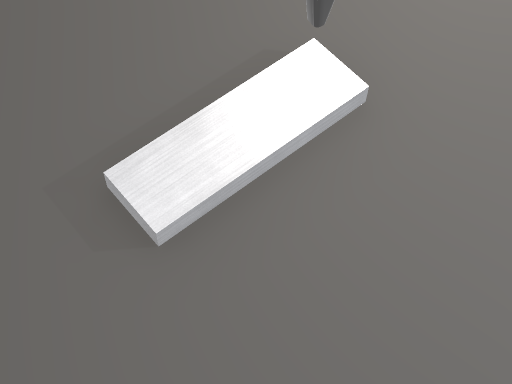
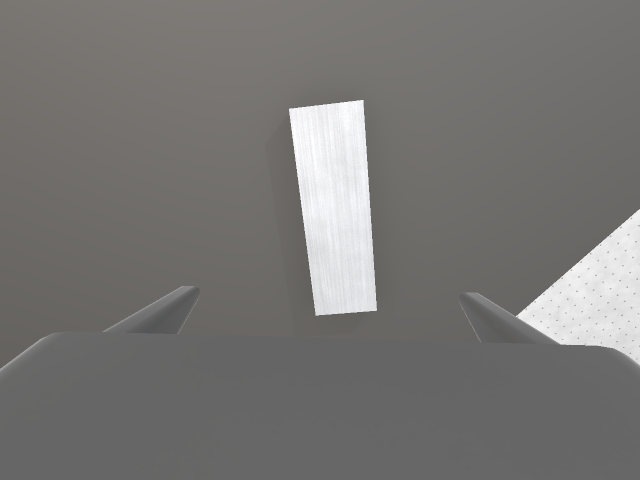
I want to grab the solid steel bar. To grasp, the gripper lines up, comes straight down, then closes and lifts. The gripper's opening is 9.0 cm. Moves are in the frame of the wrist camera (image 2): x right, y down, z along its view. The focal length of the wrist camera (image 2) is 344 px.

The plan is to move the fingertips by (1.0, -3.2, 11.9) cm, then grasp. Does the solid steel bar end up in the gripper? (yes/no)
yes

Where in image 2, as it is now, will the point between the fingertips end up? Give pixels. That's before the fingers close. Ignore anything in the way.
(338, 221)
